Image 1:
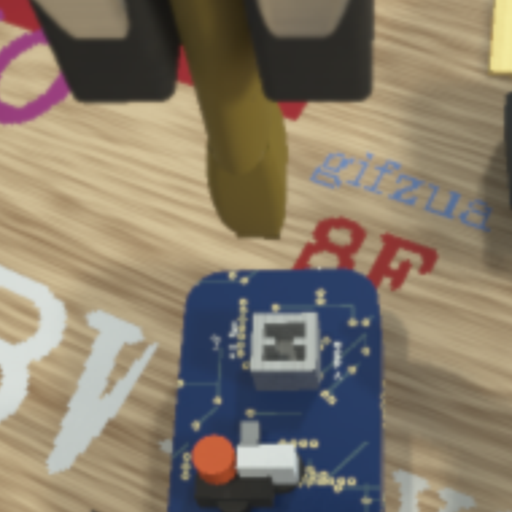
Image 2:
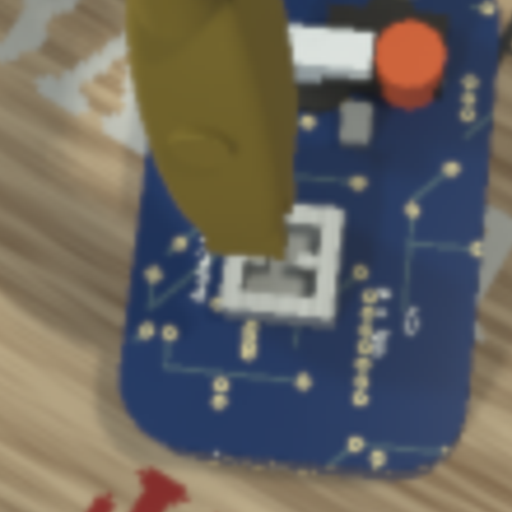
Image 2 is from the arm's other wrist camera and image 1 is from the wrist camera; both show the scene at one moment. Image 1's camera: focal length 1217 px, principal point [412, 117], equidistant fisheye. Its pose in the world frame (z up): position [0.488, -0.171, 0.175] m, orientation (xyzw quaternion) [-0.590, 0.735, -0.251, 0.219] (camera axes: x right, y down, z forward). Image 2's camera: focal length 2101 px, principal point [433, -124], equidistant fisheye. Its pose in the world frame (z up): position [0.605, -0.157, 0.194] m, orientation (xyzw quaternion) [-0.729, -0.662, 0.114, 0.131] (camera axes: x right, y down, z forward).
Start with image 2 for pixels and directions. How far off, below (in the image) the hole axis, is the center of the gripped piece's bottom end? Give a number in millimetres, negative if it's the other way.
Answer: 2.3
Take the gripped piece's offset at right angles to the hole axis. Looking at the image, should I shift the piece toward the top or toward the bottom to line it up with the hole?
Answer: Shift it toward the top of the image.
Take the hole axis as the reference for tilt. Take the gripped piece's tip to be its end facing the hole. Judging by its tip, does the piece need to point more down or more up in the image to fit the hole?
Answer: up
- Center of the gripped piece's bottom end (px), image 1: [259, 218]
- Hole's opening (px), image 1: [284, 341]
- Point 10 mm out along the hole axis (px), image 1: [275, 307]
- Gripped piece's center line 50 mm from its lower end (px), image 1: [225, 48]
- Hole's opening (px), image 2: [281, 258]
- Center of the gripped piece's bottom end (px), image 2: [252, 224]
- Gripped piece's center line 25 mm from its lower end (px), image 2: [205, 31]
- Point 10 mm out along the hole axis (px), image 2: [273, 237]
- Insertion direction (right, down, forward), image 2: [-0.01, 0.34, 0.94]
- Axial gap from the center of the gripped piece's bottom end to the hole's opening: 28.2 mm
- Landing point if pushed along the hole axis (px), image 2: [278, 285]
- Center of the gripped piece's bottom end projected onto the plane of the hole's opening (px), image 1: [284, 327]
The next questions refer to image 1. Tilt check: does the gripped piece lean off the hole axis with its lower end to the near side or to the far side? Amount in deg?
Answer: Far side, 17°
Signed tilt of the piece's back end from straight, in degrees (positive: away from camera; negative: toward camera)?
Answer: -17°
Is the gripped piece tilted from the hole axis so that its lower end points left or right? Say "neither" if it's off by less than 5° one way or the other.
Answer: neither
